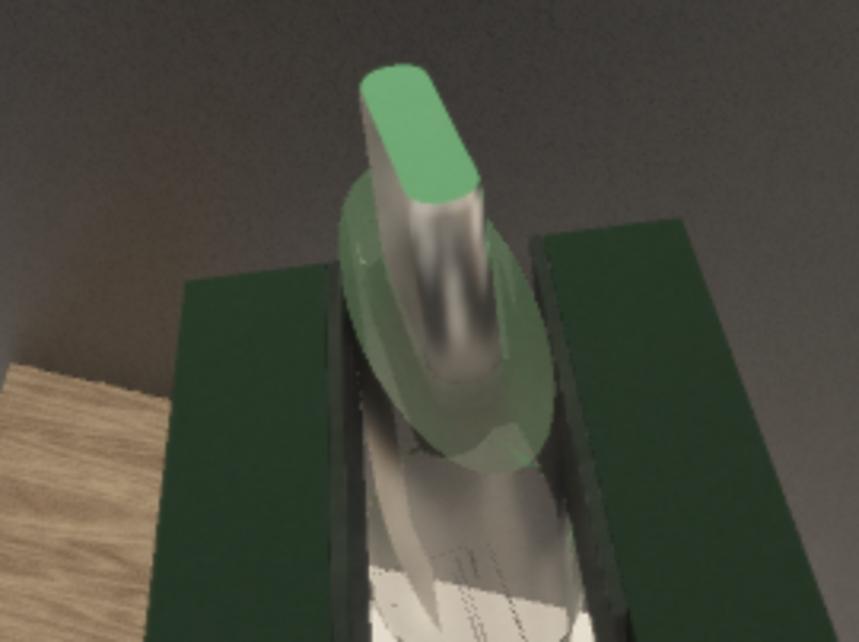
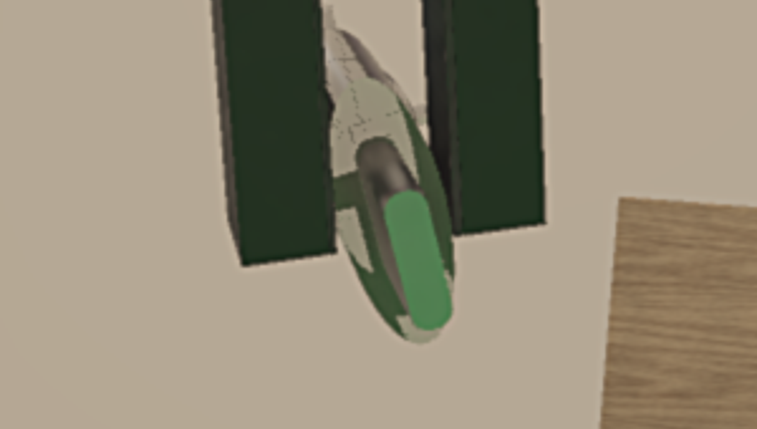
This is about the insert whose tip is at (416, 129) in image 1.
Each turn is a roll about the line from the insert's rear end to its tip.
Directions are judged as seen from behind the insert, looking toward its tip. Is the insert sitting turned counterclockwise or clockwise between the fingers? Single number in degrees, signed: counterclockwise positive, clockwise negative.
-10.5
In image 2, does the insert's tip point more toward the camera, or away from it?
Toward
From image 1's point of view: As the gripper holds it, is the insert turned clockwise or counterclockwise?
Counterclockwise
